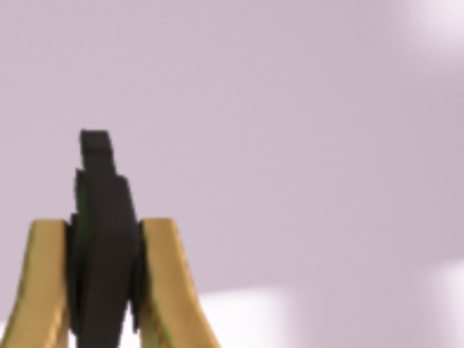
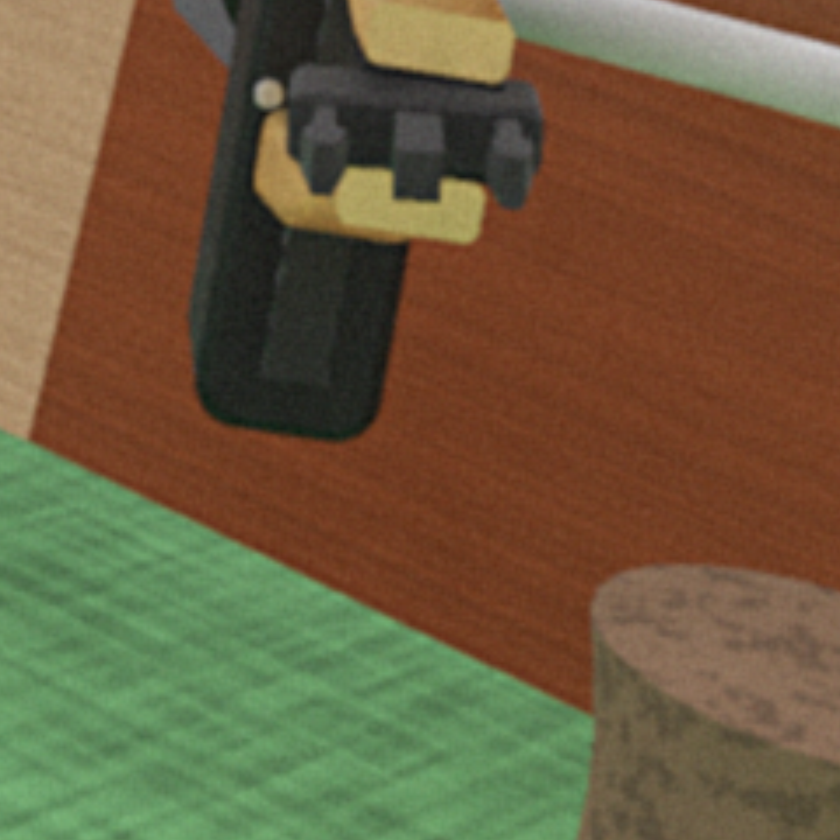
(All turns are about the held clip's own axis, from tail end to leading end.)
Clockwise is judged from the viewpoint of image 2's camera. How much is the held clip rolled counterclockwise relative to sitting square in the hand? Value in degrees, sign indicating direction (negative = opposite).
6

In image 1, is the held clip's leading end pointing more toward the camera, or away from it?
Away

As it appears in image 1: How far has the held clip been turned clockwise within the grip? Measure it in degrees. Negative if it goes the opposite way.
6

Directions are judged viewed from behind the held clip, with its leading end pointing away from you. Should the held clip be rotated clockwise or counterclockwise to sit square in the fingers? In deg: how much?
Counterclockwise, 6°

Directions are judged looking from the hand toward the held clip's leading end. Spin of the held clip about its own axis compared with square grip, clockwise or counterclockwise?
Clockwise
